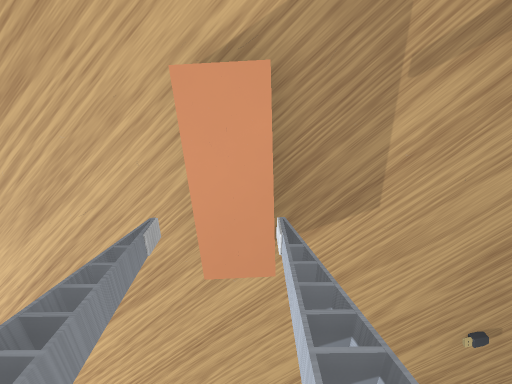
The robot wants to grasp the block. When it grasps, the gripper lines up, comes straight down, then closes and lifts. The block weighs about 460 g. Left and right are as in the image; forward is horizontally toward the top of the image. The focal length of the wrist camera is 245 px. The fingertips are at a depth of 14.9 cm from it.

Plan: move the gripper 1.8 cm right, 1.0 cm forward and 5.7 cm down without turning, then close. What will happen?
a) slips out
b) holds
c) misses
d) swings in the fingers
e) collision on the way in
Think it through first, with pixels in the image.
Open fingertips: (205, 180) and (293, 179)
Their height above the table: 3.0 cm
Way in: a finger hits the block at (200, 197).
Answer: e

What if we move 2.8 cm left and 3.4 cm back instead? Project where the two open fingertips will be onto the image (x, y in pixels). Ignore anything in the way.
(124, 272) and (232, 271)

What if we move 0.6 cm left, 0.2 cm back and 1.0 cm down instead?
(156, 222) and (265, 221)

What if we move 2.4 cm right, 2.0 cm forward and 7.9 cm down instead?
(216, 160) and (297, 159)

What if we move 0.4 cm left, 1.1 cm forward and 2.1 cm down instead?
(162, 196) and (268, 196)

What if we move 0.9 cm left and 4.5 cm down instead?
(168, 197) and (260, 196)

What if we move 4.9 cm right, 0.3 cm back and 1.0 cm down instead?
(241, 223) and (350, 222)

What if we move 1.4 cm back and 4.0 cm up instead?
(135, 295) and (282, 294)

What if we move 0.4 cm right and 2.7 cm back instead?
(172, 263) and (281, 262)
